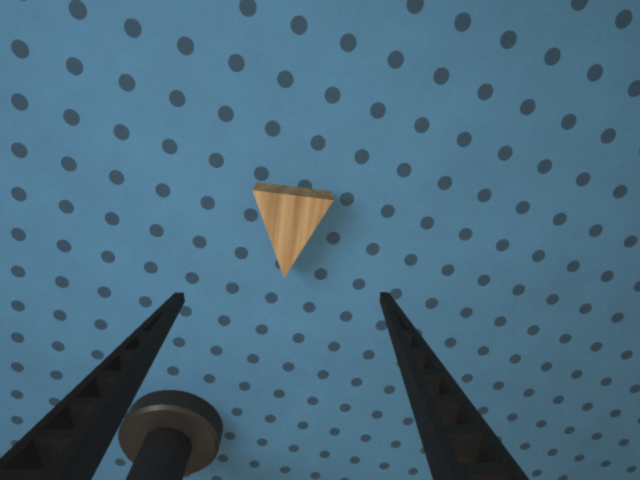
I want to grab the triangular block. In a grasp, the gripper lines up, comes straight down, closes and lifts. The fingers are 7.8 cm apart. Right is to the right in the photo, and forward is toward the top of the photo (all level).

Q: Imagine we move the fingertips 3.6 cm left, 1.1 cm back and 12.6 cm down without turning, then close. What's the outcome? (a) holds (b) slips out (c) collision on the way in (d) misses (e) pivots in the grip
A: c

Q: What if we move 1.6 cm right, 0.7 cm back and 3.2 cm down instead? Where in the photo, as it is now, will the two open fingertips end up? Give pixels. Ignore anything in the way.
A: (239, 273) and (398, 274)

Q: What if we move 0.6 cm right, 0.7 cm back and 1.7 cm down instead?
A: (212, 291) and (386, 291)

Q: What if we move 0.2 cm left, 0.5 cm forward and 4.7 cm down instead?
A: (207, 241) and (359, 241)

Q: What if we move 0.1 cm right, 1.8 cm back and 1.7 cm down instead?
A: (202, 312) and (372, 312)

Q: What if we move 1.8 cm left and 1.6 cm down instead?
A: (154, 278) and (332, 278)

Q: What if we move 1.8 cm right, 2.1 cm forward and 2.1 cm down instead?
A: (235, 227) and (415, 228)

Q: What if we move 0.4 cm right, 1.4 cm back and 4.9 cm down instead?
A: (224, 271) and (369, 271)

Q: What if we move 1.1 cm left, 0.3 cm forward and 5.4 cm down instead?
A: (195, 239) and (342, 240)
